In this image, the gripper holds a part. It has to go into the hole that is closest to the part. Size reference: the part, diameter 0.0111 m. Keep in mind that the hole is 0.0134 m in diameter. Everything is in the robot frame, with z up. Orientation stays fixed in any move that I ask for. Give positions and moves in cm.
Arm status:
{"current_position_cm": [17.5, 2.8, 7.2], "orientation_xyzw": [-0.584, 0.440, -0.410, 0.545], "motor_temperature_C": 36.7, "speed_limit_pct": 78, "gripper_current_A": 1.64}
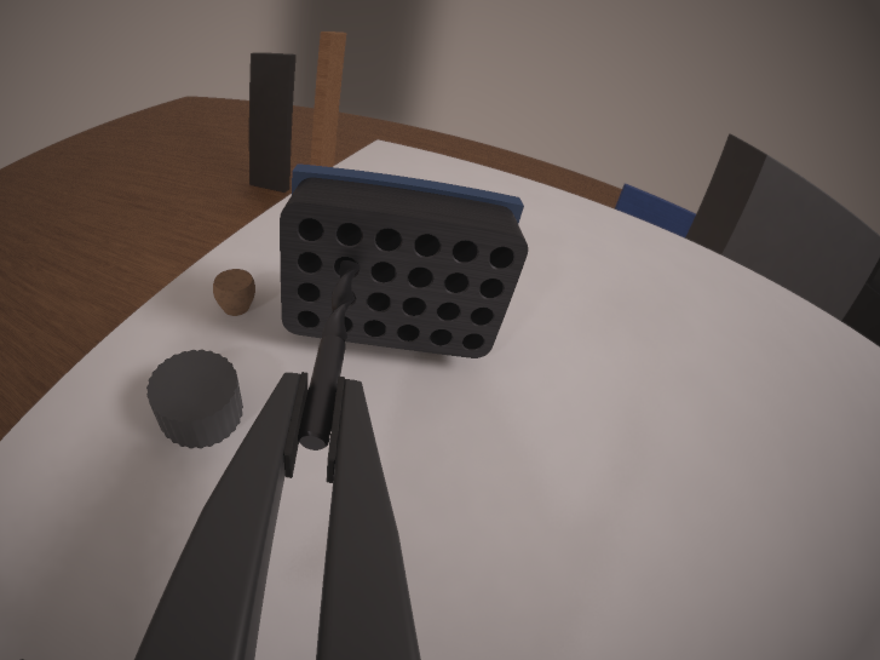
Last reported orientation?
[-0.584, 0.440, -0.410, 0.545]
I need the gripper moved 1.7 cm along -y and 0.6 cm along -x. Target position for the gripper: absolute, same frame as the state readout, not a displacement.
[16.9, 1.1, 7.2]
